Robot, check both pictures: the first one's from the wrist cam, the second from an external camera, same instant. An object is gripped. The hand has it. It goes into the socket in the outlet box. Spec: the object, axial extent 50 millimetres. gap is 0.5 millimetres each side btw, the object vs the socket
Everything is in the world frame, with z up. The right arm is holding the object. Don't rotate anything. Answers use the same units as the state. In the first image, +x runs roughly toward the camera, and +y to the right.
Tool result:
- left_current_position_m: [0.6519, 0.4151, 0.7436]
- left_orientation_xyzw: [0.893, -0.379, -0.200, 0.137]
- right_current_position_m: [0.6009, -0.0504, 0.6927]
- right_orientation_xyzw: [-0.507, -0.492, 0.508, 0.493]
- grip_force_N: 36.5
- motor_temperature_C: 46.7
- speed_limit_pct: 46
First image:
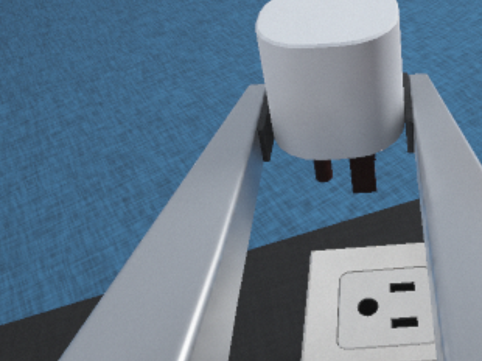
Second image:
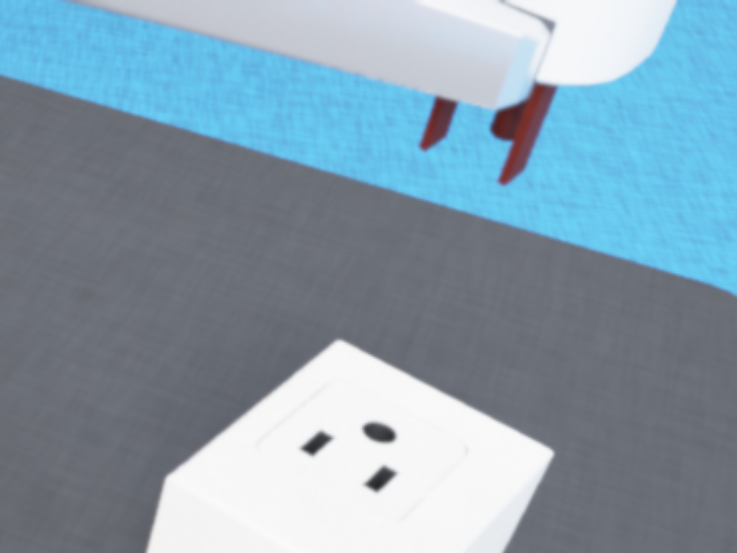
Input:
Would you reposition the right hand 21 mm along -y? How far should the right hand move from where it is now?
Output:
[0.0000, -0.0210, 0.0000]
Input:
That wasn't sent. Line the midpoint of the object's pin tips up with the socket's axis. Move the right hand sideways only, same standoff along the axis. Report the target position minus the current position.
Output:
[-0.0008, 0.0065, 0.0000]
